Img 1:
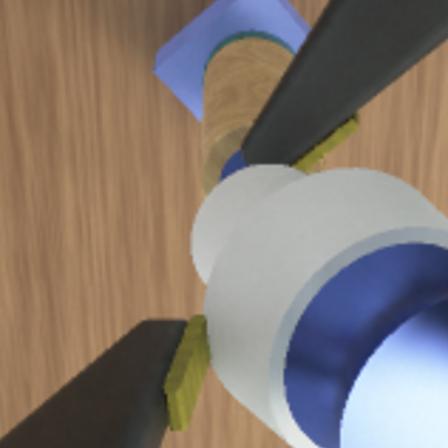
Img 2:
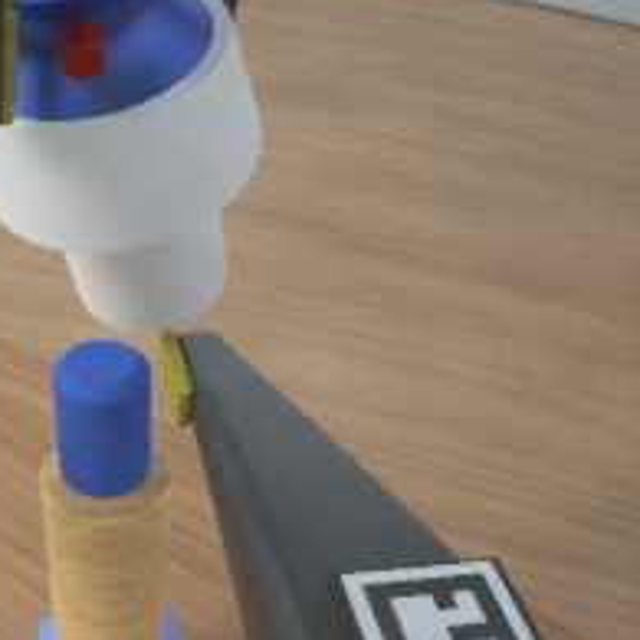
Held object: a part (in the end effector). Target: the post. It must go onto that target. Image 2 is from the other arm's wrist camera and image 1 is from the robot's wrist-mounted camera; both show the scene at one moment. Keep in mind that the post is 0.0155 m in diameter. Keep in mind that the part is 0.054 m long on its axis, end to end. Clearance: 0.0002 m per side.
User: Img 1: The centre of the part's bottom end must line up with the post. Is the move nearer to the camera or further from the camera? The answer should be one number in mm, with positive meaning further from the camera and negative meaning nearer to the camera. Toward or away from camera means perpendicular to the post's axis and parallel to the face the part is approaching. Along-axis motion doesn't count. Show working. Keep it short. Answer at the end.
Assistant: Img 1: leading end at [262, 235], post at [268, 238]
Img 2: leading end at [152, 273], post at [101, 360]
Let g be the gap along the axis, d the offset away from img 1's camera, and s the offset to the right in img 1
s ≈ -0.8 mm
In img 1 it looks -0.4 mm out along the axis: 0.41 g + 0.91 d + 0.01 s = -0.4
In img 2 it looks 11.9 mm out along the axis: 0.79 g + 0.36 d - 0.49 s = 11.9
Solving: g = 18.6 mm, d = -8.8 mm
=> 8.8
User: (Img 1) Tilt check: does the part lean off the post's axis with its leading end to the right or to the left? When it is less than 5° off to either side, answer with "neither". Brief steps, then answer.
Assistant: Leading end at [262, 235]
50 mm back along its center line: [439, 395]
If it were straight, that would be at [278, 437]
The difference has a component of 165.0 px to the right
At about 9.64 px/mm, that's 165.0 / 9.64 = 17.1 mm
Its rear end leans asin(17.1 / 50) = 20° that way, so its leading end points to the left
=> Left
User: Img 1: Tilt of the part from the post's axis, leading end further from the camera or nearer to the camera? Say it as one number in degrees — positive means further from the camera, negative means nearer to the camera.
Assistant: 2
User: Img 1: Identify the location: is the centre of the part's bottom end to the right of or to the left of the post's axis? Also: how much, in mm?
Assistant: 0.8 mm left
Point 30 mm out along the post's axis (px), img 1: [276, 329]
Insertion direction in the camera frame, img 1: [-0.16, -0.50, 0.85]
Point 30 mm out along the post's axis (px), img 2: [93, 185]
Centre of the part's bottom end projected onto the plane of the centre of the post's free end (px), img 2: [152, 376]
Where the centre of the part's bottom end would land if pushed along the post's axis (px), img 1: [258, 186]
